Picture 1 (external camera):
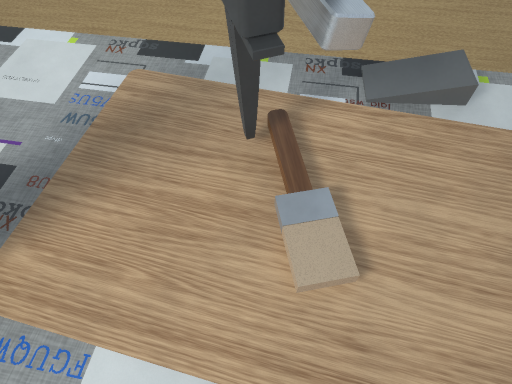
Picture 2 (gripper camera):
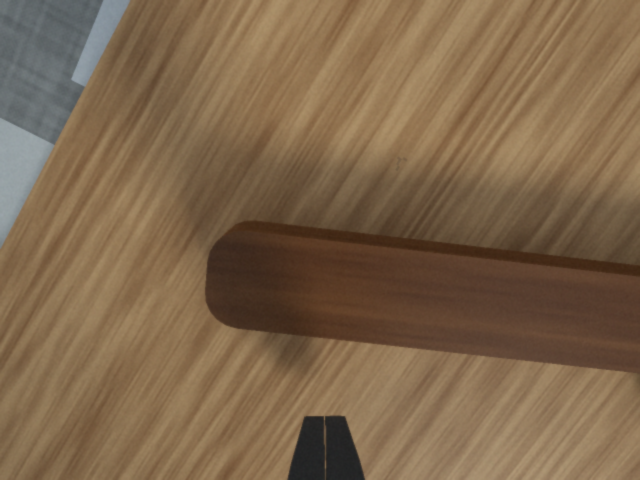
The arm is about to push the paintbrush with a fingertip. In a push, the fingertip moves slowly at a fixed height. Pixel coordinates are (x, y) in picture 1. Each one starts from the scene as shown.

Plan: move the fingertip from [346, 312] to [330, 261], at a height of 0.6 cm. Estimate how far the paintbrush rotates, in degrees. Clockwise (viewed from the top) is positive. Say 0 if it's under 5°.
0

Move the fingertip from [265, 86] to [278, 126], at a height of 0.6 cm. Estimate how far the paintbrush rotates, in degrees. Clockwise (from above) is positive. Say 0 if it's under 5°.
0
